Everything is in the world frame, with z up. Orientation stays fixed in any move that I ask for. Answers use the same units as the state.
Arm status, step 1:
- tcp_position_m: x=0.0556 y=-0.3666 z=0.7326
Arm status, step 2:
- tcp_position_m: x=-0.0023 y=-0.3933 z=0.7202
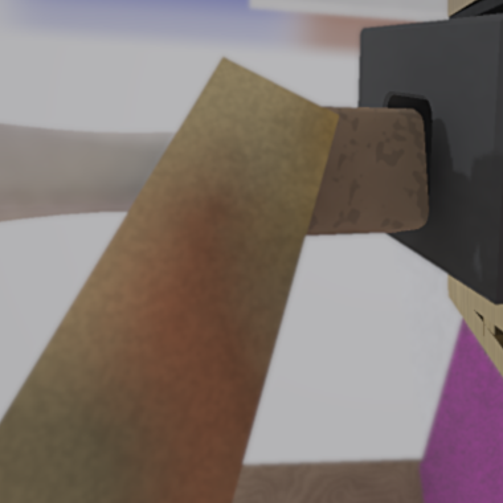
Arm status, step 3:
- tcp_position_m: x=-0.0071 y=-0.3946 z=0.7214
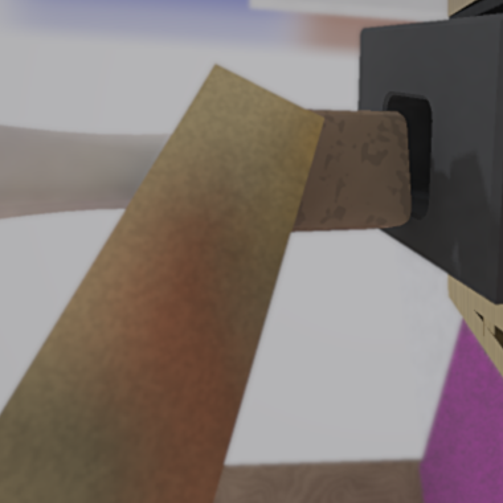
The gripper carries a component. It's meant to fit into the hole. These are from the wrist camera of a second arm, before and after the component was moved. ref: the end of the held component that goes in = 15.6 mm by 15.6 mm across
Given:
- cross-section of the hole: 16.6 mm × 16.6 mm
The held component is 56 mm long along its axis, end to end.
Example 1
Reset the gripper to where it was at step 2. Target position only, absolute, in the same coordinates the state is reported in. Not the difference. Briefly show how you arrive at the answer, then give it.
Now at x=-0.0071 y=-0.3946 z=0.7214
Move by x=0.0048 y=0.0013 z=-0.0012
x: -0.0071 + 0.0048 = -0.0023
y: -0.3946 + 0.0013 = -0.3933
z: 0.7214 - 0.0012 = 0.7202
So: x=-0.0023 y=-0.3933 z=0.7202
